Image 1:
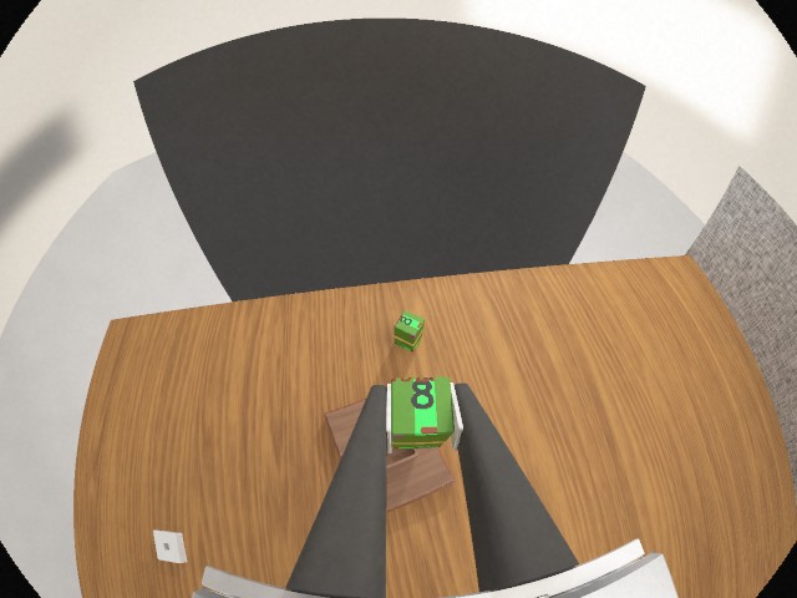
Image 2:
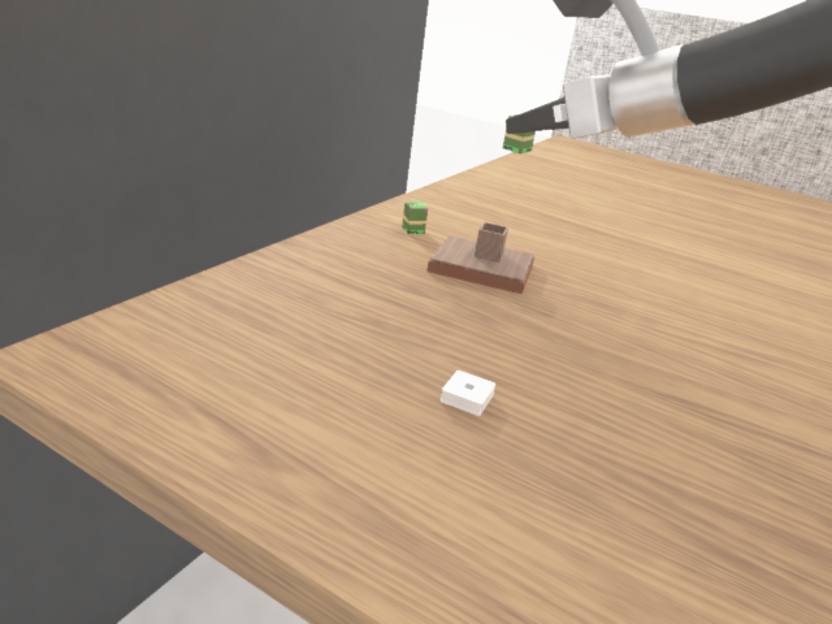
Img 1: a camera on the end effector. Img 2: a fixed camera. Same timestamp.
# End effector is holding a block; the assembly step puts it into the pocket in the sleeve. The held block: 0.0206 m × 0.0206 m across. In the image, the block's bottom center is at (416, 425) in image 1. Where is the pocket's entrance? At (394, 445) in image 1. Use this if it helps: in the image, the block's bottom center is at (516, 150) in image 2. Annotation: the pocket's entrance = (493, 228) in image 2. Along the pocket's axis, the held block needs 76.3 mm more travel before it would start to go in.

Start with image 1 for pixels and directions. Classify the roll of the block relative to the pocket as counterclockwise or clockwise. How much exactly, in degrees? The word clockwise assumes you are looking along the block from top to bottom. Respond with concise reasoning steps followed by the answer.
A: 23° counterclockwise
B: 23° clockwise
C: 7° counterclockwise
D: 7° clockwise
Across its bottom, its midline runs from (393, 425) to (438, 424)
Matched to the pocket, that would run from (395, 434) to (436, 416)
So it's rolled about 23° clockwise
So: B
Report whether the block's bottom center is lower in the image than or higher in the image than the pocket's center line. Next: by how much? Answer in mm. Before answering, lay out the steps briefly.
Bottom at (416, 425), pocket at (394, 445)
Gap along the axis ≈ 76.3 mm
Pushed straight in, it lands at (407, 450)
Its miss has a component of 4.9 px down in the image
Scale that way ≈ 1.42 px/mm
Offset = 4.9 / 1.42 = 3.5 mm
So: Lower, 3.5 mm
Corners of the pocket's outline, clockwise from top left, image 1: (373, 437), (402, 426), (415, 453), (386, 465)
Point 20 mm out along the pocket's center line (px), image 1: (394, 440)
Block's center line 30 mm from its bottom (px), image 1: (422, 405)
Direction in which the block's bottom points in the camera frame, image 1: [-0.01, 0.62, 0.79]
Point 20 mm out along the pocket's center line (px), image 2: (497, 208)
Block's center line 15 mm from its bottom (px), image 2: (520, 133)
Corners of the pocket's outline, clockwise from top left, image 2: (485, 222), (506, 227), (502, 234), (480, 229)
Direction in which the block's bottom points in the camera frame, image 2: [-0.12, 0.87, 0.47]
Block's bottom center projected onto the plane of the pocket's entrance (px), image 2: (501, 227)
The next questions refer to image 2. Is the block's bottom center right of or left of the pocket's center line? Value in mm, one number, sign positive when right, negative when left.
7.5
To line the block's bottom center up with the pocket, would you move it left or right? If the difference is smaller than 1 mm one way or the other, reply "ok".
Left
